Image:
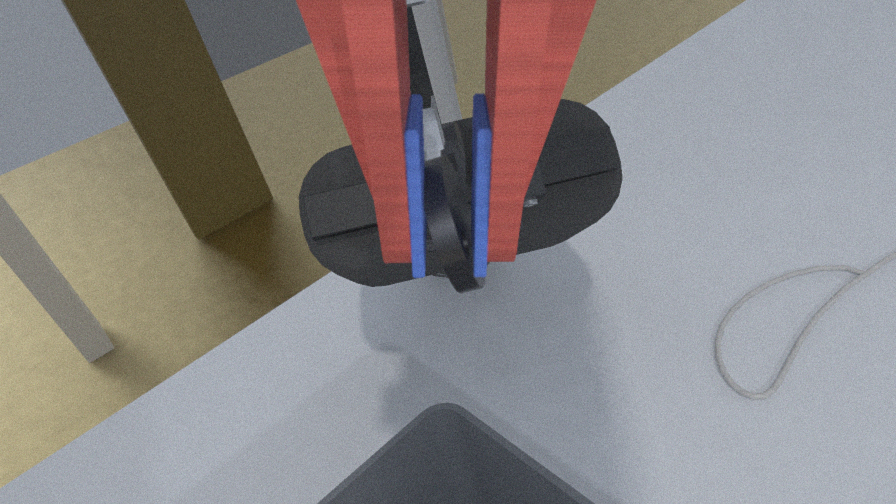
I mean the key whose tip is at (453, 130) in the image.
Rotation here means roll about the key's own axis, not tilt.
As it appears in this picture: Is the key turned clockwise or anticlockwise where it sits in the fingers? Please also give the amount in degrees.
19° anticlockwise
